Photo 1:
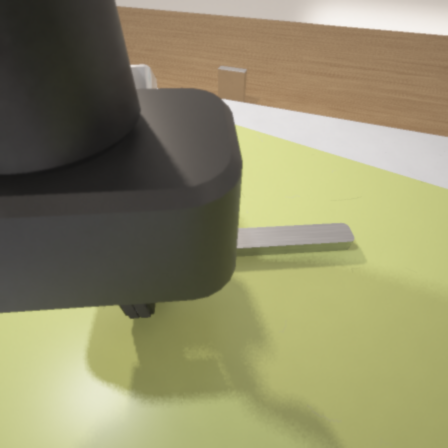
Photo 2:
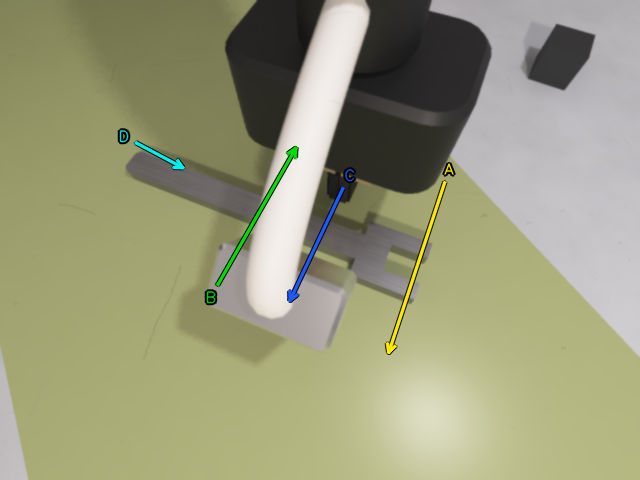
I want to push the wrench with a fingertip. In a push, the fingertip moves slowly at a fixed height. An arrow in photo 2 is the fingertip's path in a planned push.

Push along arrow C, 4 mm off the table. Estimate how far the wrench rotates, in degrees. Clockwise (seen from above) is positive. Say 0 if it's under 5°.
32
